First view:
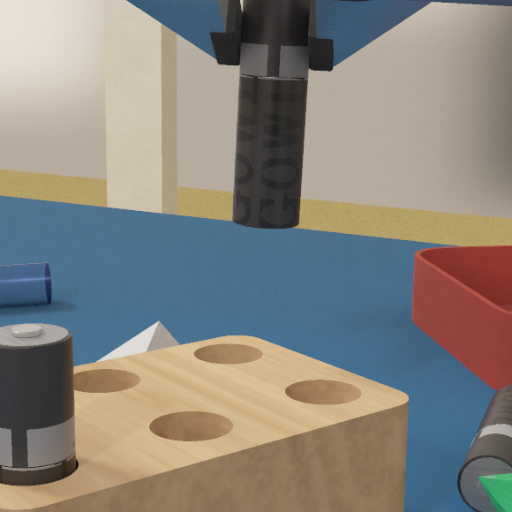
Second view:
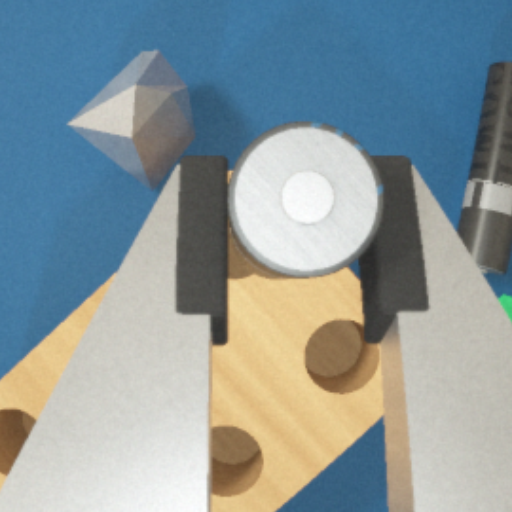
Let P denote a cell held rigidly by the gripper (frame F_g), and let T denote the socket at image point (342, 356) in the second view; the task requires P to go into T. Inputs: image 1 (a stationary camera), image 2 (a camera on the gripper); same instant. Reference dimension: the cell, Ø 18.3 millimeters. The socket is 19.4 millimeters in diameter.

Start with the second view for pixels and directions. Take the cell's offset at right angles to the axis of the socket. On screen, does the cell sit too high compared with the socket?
Yes
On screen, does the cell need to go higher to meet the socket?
No
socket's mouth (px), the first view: [323, 391]
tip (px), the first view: [265, 223]
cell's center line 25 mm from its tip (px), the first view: [270, 131]
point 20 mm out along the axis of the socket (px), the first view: [325, 315]
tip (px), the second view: [275, 234]
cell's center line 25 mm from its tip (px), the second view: [283, 225]
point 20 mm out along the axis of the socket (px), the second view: [351, 365]
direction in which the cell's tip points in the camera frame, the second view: [0.00, 0.13, 0.99]
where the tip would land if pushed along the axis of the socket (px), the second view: [273, 244]
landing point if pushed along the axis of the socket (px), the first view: [263, 355]
